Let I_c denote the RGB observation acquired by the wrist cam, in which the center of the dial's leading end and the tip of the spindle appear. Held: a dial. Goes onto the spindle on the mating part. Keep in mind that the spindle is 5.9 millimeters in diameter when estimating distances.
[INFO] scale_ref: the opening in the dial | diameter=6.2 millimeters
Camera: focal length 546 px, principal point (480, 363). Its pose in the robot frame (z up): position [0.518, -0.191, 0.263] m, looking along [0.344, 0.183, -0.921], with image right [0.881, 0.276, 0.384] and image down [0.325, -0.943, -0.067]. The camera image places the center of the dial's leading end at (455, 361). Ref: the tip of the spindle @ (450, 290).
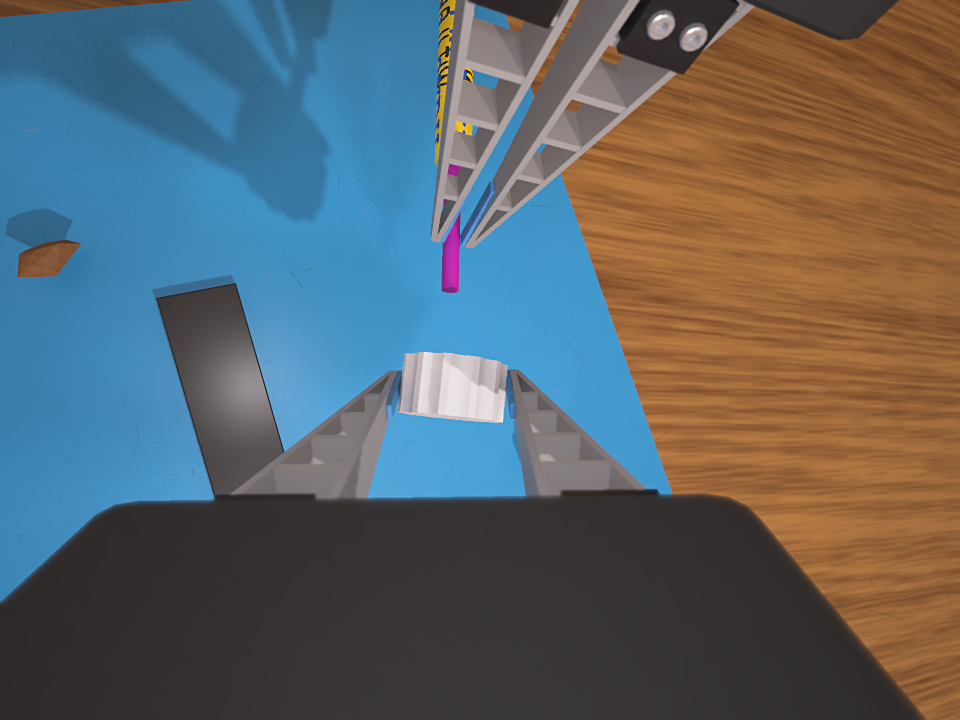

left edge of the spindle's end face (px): (441, 289)
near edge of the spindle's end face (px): (450, 287)

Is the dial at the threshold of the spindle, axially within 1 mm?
no
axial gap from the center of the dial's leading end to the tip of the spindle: 25 mm
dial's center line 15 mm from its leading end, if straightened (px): (454, 408)
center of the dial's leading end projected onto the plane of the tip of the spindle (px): (457, 287)

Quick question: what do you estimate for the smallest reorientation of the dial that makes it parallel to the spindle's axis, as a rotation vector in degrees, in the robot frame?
[-6, -1, 3]

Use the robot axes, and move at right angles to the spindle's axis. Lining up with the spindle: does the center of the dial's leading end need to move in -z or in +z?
-z

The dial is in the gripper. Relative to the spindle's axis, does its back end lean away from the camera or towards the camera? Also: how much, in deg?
away, 5°

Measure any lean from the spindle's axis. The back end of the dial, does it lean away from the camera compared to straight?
Yes

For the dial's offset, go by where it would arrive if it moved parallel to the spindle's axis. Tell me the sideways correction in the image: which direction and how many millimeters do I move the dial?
Left, 2 mm

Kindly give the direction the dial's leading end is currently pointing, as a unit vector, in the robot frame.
[-0.19, 0.98, -0.02]

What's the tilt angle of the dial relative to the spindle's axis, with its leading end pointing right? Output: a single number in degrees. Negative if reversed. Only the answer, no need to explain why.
+5

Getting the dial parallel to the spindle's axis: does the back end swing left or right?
right
